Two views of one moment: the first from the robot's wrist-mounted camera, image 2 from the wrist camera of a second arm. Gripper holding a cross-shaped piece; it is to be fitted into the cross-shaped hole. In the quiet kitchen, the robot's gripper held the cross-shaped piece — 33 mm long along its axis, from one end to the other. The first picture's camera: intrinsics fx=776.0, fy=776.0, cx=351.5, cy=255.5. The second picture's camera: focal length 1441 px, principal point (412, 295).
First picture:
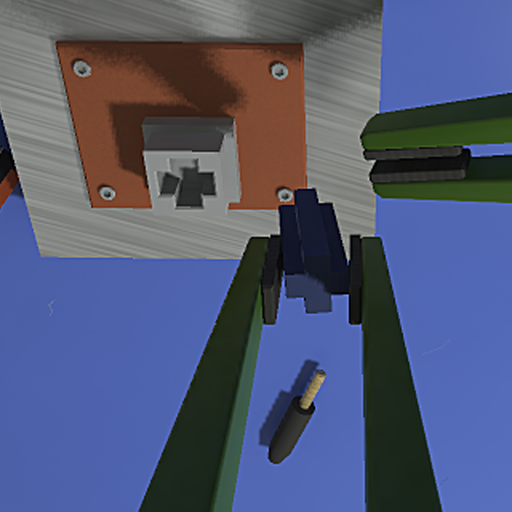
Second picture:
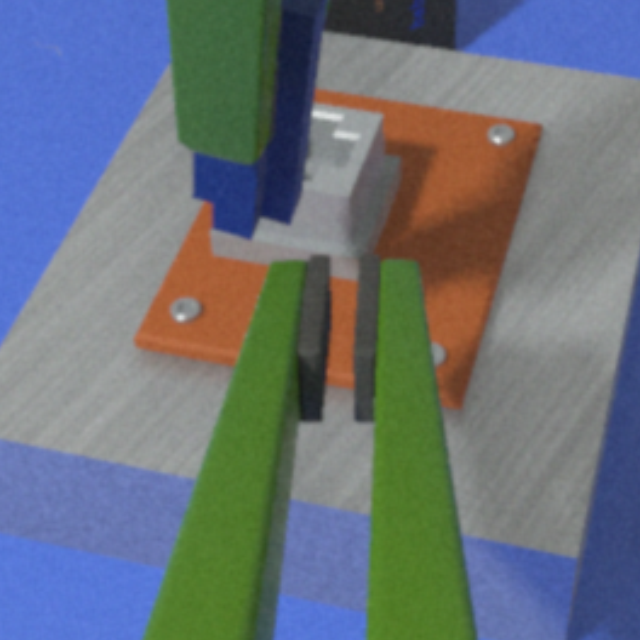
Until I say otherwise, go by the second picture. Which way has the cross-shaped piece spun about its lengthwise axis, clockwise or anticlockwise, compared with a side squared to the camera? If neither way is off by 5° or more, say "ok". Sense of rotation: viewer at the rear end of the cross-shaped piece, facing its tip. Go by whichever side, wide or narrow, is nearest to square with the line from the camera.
Clockwise
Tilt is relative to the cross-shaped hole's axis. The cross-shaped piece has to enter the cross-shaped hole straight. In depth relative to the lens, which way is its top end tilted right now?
Toward the lens
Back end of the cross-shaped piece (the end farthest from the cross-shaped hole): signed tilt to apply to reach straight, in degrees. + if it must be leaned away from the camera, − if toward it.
10°
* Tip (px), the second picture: (247, 196)
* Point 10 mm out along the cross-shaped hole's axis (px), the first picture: (177, 207)
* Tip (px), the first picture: (305, 213)
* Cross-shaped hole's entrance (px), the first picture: (185, 184)
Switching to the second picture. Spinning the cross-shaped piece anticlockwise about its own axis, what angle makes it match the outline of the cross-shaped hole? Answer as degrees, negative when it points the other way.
-1
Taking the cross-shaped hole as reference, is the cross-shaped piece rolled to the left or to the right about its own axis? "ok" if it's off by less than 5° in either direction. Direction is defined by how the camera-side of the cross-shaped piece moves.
ok
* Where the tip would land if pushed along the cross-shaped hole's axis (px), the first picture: (309, 174)
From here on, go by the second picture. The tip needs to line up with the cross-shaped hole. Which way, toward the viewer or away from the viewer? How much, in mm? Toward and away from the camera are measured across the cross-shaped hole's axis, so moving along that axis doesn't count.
Away, 28 mm
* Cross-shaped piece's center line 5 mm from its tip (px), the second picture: (249, 168)
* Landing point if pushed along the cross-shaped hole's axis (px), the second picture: (259, 298)
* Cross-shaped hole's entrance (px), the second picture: (304, 144)
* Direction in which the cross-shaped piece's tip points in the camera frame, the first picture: [-0.12, -0.43, 0.89]
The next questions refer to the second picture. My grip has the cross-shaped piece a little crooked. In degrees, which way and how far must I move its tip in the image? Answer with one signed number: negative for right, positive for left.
-7°
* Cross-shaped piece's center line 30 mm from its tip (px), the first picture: (316, 277)
